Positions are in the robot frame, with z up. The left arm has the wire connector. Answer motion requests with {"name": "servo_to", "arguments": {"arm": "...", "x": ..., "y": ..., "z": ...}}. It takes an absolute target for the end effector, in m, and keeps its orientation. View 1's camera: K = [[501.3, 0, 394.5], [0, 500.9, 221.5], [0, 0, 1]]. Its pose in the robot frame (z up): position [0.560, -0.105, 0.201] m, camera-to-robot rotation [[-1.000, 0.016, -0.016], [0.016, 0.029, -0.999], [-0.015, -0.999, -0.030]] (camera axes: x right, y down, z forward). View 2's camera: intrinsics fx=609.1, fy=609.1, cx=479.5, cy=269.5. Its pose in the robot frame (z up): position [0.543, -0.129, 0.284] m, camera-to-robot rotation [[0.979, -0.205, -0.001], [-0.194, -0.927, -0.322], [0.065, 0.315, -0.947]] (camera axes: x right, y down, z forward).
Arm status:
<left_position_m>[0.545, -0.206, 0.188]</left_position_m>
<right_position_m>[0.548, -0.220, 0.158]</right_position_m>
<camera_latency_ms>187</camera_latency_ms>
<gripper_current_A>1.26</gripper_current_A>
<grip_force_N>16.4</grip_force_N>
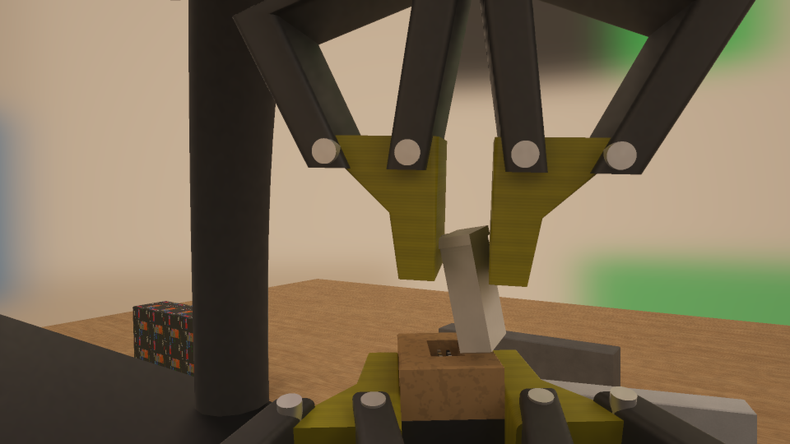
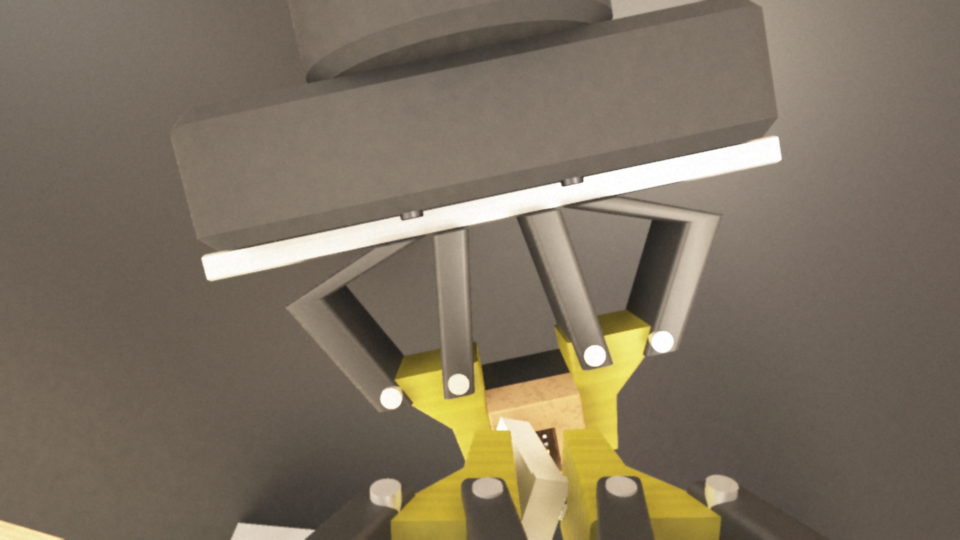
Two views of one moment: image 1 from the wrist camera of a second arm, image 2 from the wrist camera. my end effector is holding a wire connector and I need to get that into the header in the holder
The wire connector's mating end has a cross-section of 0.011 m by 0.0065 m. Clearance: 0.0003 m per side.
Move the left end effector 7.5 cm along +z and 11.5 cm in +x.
{"name": "servo_to", "arguments": {"arm": "left", "x": 0.660, "y": -0.206, "z": 0.263}}
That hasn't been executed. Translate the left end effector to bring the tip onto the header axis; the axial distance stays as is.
{"name": "servo_to", "arguments": {"arm": "left", "x": 0.552, "y": -0.212, "z": 0.188}}
